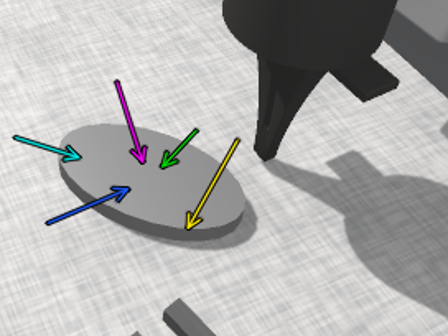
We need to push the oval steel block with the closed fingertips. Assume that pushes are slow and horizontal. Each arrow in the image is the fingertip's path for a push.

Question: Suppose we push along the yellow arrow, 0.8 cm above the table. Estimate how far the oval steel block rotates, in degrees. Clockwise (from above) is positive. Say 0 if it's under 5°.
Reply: 41
